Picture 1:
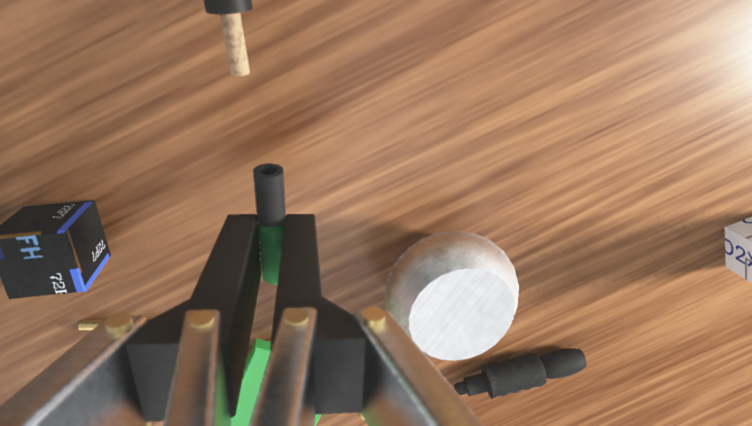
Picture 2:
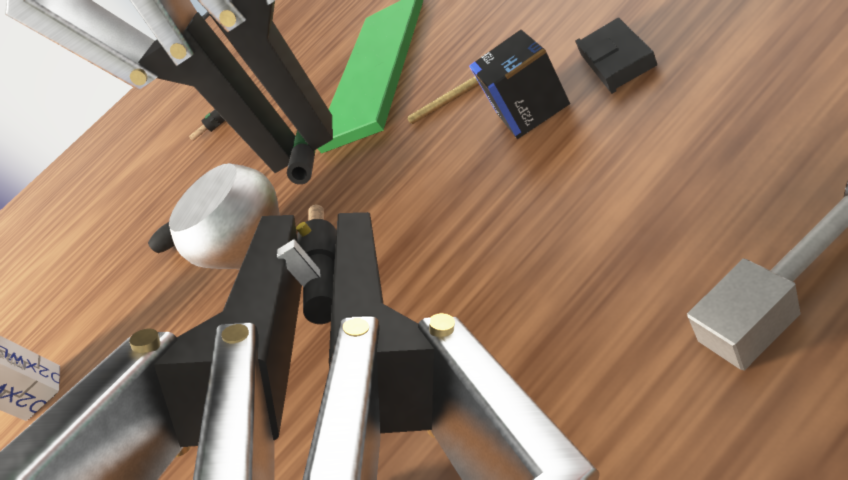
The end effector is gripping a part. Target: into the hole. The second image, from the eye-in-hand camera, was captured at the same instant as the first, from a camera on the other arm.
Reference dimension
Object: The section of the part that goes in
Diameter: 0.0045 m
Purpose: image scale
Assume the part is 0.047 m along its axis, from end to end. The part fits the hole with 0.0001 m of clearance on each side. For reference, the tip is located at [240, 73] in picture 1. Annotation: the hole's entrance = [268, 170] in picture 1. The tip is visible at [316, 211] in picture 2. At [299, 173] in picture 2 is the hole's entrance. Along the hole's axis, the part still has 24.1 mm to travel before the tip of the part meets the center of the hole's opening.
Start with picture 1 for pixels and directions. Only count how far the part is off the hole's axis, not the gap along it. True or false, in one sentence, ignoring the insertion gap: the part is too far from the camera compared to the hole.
True, it is too far from the camera.
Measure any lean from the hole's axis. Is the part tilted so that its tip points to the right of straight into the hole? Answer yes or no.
yes
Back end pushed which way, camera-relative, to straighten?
Toward the camera.
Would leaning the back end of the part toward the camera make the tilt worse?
No
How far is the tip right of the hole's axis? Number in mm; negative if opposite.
-4.9
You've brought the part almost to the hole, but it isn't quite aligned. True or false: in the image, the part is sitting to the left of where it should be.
True
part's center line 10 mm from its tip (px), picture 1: [232, 30]
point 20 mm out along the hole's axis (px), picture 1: [263, 96]
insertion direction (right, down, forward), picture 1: [-0.05, 0.83, 0.55]
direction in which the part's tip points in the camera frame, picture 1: [0.03, 0.84, 0.54]
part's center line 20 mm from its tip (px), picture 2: [318, 246]
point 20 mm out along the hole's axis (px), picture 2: [293, 202]
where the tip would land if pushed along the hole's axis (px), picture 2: [321, 175]
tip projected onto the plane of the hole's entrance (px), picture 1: [248, 162]
